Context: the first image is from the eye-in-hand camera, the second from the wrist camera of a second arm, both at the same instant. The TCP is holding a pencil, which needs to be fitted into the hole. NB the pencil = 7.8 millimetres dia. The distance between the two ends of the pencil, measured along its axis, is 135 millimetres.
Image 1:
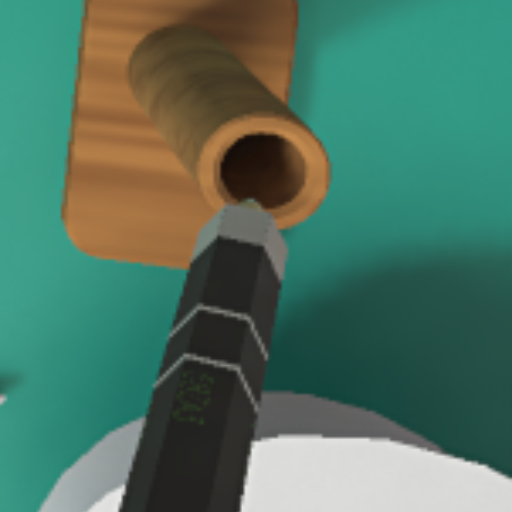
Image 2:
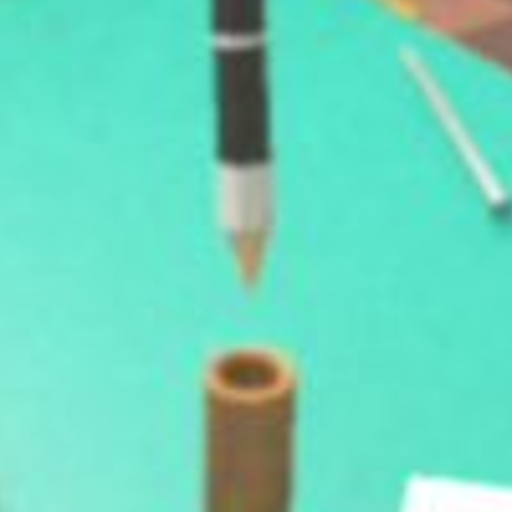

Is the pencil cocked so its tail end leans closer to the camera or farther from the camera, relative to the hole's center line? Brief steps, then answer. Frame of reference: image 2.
If it were straight, the pencil would be seen about 56° from end-on
It's seen about 72° from end-on
Its tail end leans 72 - 56 = 16° farther from the camera, so its leading end points closer to the camera
Answer: Farther

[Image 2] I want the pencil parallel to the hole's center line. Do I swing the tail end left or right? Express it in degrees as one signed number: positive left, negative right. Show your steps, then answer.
Leading end at [250, 298]
30 mm back along its center line: [241, 82]
If it were straight, that would be at [254, 105]
The difference has a component of 13.9 px left
At about 7.64 px/mm, that's 13.9 / 7.64 = 1.8 mm
Its tail end leans asin(1.8 / 30) = 3° that way, so its leading end points right
Answer: -3

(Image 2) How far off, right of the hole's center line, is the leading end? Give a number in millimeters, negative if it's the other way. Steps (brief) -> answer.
Leading end at [250, 298], hole at [250, 370]
Gap along the axis ≈ 9.7 mm
Pushed straight in, it lands at [249, 357]
Its miss has a component of 0.9 px left
Scale that way ≈ 7.31 px/mm
Offset = 0.9 / 7.31 = 0.1 mm
Answer: -0.1

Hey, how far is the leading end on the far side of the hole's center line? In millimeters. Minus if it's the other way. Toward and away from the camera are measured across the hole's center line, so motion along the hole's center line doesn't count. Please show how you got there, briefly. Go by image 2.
Image 2: leading end at [250, 298], hole at [250, 370]
Image 1: leading end at [252, 201], hole at [265, 173]
Let g be the gap along the axis, d the offset away from image 2's camera, and s the offset to the right in image 2
s ≈ -0.1 mm
In image 2 it looks 9.7 mm out along the axis: 0.81 g + 0.58 d = 9.7
In image 1 it looks -2.8 mm across the axis (right is positive): -0.86 d + 0.51 s = -2.8
Solving: g = 9.7 mm, d = 3.2 mm
Answer: 3.2
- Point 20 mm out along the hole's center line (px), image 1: [311, 227]
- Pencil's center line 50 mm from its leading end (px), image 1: [201, 417]
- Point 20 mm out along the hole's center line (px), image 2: [252, 246]
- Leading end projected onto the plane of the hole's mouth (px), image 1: [232, 177]

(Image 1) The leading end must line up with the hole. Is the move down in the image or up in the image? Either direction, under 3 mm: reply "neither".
neither
